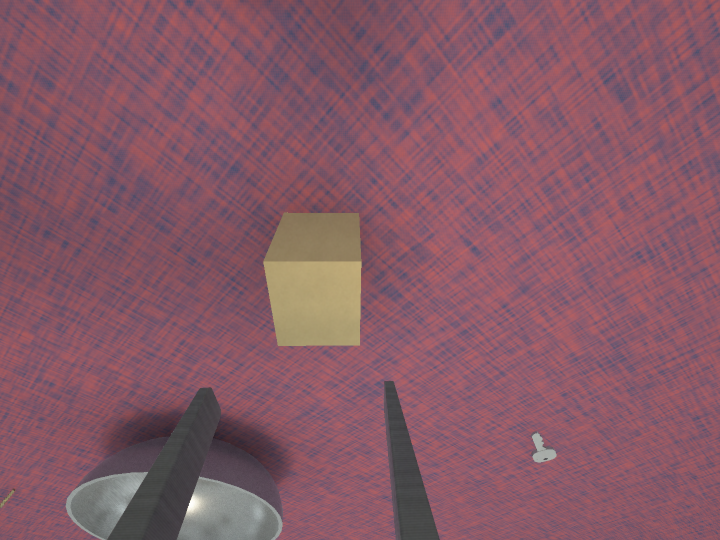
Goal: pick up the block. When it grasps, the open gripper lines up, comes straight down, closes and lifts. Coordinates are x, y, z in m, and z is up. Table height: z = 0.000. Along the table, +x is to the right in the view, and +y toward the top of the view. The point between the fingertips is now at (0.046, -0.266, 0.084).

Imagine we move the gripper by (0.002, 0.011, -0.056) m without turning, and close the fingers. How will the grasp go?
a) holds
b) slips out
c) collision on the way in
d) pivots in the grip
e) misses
a
